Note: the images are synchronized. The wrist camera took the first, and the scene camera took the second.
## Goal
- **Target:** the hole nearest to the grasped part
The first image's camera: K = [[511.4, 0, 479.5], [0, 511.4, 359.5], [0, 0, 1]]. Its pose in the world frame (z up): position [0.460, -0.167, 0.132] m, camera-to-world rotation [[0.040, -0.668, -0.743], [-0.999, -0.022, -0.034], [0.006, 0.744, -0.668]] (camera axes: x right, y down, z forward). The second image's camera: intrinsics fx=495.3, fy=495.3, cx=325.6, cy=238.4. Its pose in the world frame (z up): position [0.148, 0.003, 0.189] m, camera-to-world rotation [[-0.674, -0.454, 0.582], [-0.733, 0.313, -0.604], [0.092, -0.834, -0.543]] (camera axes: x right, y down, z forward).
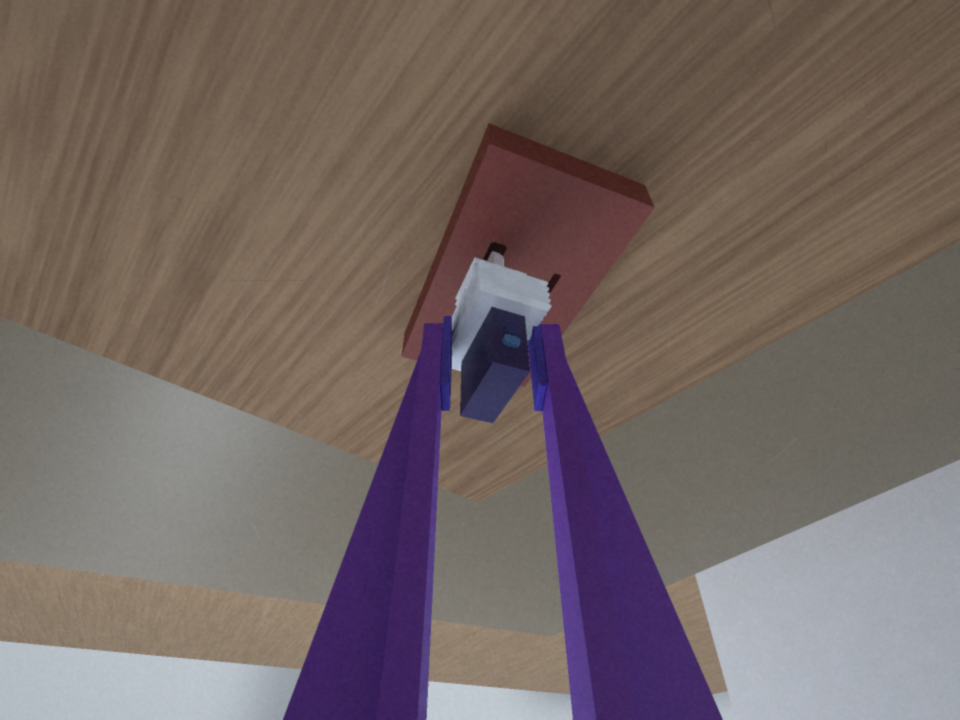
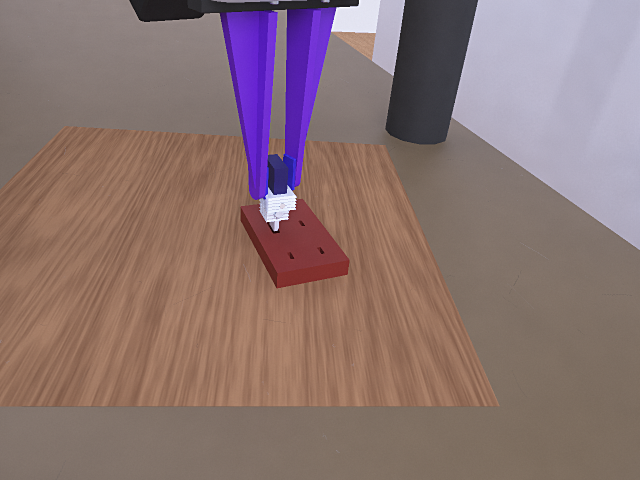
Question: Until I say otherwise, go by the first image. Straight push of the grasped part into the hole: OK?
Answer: Yes. It's lined up and straight, so push it straight in.
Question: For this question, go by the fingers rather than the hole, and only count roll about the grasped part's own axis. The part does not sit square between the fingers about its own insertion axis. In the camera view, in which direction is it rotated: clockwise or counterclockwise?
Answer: Clockwise
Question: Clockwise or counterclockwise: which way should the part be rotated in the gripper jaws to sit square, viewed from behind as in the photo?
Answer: Counterclockwise
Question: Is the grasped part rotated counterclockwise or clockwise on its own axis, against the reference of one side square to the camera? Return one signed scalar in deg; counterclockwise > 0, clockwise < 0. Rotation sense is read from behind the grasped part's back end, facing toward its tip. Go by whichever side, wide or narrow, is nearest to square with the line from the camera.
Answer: -24
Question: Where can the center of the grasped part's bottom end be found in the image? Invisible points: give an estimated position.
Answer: (489, 264)
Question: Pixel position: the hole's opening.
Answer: (490, 263)
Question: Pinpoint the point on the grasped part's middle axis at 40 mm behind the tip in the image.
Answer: (492, 368)
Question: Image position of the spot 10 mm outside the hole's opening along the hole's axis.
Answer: (490, 285)
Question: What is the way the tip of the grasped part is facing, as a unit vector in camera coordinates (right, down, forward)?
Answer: [0.00, -0.74, 0.67]
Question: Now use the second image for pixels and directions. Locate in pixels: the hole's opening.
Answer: (273, 227)
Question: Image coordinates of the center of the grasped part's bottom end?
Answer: (273, 227)
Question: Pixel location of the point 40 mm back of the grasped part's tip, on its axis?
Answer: (275, 173)
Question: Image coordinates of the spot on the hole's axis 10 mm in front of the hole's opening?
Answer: (273, 214)
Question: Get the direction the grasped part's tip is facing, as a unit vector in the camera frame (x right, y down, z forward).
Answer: [-0.09, 0.83, 0.54]
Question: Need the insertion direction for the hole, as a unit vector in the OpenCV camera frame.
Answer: [-0.09, 0.83, 0.54]
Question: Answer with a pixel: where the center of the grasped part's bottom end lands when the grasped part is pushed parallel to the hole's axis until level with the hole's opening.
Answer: (273, 227)
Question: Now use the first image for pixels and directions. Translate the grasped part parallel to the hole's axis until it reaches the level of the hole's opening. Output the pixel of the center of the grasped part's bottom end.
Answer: (489, 264)
